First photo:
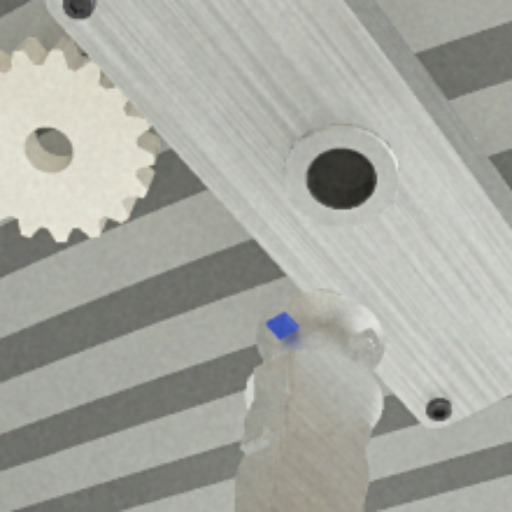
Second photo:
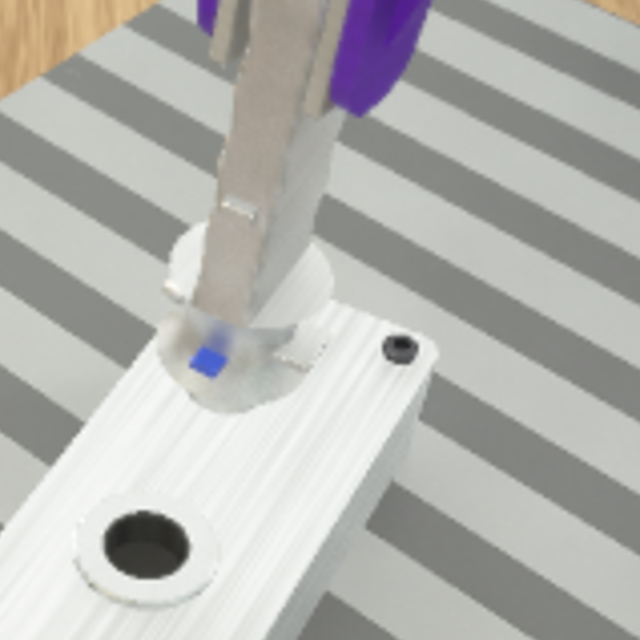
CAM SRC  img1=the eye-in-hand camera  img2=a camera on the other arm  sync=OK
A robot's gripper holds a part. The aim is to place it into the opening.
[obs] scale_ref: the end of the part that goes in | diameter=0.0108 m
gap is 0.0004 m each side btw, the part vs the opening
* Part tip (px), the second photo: (223, 385)
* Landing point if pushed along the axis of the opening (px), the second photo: (199, 537)
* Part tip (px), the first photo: (323, 315)
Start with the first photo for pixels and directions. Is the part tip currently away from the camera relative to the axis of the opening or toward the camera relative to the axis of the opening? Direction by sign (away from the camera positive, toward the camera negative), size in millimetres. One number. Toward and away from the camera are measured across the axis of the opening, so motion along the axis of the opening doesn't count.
7.7
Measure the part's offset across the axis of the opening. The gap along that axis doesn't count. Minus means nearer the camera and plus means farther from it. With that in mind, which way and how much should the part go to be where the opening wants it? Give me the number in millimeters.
-7.7 mm
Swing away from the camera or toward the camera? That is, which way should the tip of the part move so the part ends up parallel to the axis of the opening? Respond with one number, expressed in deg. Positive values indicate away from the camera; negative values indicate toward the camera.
3
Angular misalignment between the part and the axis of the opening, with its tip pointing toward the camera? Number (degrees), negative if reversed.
3
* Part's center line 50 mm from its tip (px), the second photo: (308, 39)
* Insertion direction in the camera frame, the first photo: [-0.03, -0.68, 0.74]
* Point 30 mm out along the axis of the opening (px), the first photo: (334, 273)
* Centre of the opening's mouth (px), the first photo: (341, 179)
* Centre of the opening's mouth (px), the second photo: (146, 544)
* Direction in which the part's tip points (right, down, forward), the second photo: [-0.07, 0.61, 0.79]
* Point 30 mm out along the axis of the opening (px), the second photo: (164, 394)
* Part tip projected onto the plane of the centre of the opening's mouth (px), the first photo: (332, 216)
